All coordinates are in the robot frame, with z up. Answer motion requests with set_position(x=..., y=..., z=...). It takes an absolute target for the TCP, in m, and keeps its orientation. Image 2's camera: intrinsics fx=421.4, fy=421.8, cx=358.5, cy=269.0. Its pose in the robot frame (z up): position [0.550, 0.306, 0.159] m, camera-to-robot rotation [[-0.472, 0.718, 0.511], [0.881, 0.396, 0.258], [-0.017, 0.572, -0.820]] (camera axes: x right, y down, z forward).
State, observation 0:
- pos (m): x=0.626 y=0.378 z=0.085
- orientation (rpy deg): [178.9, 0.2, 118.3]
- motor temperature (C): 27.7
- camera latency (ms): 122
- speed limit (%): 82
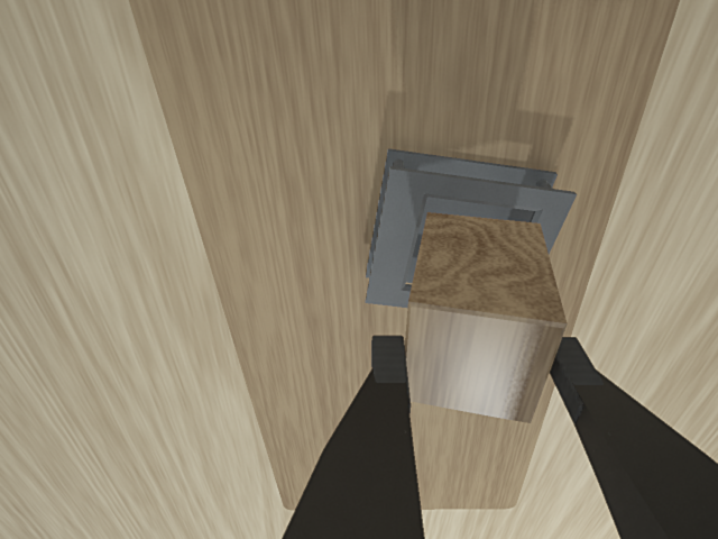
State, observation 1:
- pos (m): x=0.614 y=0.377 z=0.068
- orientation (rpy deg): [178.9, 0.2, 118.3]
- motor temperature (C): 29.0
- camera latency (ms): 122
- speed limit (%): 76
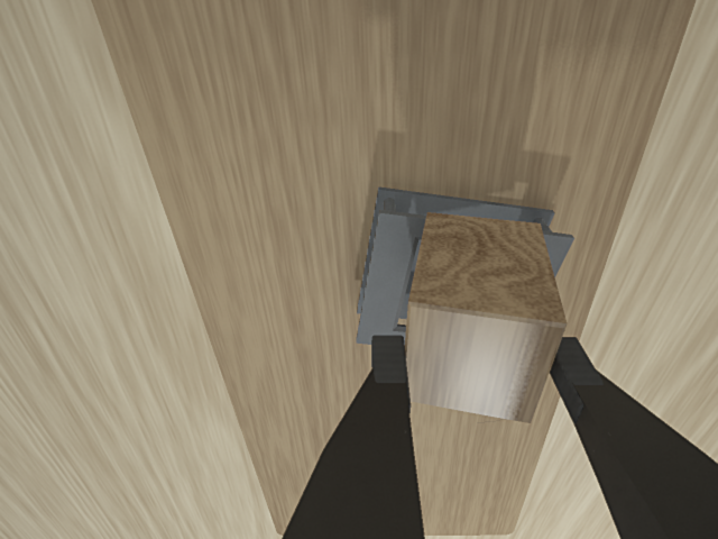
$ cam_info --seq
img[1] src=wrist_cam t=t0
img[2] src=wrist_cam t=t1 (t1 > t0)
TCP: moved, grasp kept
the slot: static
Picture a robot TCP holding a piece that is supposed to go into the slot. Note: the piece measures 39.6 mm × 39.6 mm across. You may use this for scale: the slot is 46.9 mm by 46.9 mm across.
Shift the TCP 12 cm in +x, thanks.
set_position(x=0.734, y=0.377, z=0.068)
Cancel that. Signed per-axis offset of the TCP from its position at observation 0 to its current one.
x=-0.012 y=-0.001 z=-0.017
